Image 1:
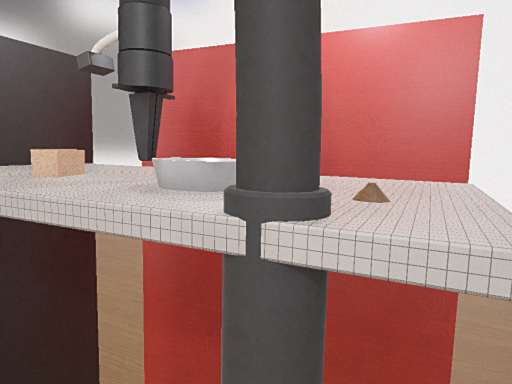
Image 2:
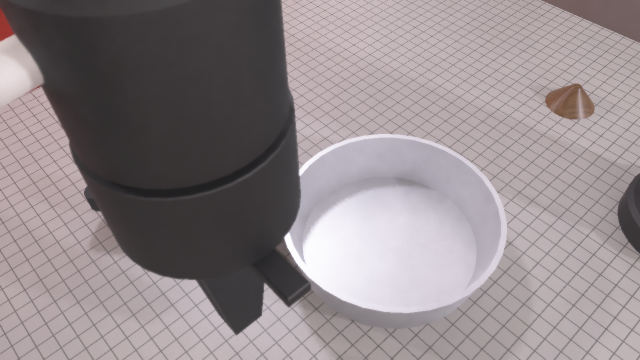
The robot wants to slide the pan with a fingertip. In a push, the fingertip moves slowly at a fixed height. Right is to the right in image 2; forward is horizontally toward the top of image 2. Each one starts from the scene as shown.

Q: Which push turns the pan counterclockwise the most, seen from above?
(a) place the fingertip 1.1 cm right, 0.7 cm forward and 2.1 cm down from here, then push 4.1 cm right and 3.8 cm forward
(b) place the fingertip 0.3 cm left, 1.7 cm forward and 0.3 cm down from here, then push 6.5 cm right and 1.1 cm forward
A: (b)

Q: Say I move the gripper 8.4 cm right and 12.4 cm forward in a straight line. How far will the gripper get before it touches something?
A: About 3.6 cm

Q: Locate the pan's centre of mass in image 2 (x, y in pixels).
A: [371, 231]
